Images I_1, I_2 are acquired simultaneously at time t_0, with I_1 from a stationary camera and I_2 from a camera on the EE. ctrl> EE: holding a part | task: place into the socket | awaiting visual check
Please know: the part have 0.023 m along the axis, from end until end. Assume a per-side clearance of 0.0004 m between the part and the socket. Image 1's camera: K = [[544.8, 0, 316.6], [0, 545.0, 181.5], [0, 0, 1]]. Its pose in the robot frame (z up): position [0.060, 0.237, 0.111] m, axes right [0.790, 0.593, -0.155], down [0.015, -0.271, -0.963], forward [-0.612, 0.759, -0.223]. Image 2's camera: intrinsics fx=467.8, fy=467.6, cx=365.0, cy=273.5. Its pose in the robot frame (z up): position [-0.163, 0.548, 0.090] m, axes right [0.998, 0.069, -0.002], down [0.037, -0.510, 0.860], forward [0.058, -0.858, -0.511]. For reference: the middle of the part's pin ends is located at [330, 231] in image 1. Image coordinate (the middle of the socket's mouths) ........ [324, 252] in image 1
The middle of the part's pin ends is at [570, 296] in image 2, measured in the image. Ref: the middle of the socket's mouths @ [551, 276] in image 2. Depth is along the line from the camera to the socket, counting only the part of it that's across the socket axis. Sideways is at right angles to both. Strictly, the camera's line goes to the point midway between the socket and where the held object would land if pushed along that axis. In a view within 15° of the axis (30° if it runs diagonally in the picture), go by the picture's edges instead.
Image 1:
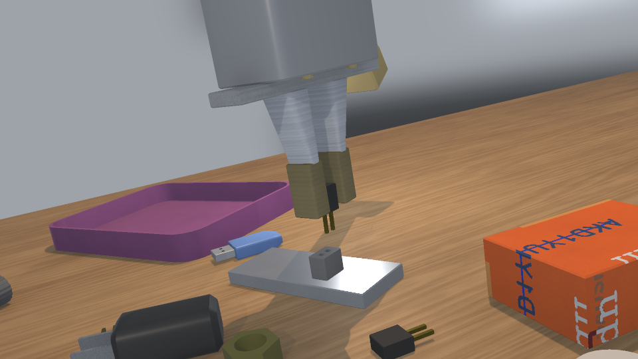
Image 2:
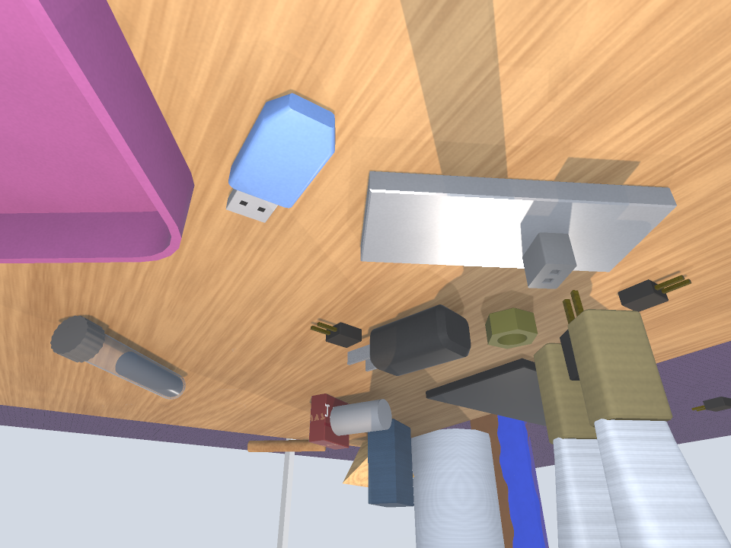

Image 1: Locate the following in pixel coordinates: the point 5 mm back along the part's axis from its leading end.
[328, 221]

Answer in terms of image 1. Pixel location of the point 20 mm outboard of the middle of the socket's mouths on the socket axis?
[318, 213]

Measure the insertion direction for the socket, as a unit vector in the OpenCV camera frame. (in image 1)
[0.15, 0.96, 0.22]

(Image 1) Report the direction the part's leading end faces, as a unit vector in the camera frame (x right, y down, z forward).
[0.13, 0.97, 0.20]

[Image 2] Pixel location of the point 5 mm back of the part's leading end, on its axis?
[574, 311]

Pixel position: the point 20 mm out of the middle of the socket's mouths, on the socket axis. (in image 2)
[565, 338]

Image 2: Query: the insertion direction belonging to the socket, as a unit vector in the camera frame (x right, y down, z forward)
[0.00, -0.86, 0.51]

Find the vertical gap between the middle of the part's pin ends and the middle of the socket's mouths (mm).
9.1 mm

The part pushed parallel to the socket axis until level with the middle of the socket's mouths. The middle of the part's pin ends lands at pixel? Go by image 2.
[563, 268]

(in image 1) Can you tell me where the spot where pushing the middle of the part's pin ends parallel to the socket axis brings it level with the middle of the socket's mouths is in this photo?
[332, 249]

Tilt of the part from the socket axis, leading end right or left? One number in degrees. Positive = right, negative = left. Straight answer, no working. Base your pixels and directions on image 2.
-1

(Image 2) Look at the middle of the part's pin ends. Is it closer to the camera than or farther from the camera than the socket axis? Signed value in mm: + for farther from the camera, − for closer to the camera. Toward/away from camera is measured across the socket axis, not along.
-3.5

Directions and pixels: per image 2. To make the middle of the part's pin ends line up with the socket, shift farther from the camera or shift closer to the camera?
farther

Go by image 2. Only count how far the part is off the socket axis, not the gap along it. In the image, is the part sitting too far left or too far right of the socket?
Right

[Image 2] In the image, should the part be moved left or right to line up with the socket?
Left

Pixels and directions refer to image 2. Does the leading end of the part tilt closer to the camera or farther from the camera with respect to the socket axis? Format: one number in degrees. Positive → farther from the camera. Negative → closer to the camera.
2

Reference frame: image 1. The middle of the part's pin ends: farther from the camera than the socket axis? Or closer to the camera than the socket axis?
farther

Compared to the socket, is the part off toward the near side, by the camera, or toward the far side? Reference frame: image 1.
Toward the far side, 2.9 mm.
